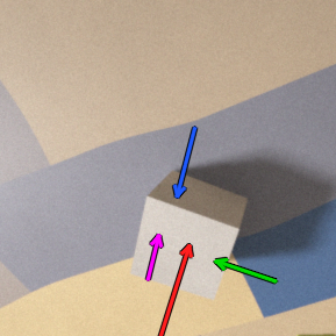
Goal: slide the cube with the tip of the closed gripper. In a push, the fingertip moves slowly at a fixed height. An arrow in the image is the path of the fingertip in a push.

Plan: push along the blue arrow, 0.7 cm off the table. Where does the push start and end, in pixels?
From (194, 128) to (177, 196)

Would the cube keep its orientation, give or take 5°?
No
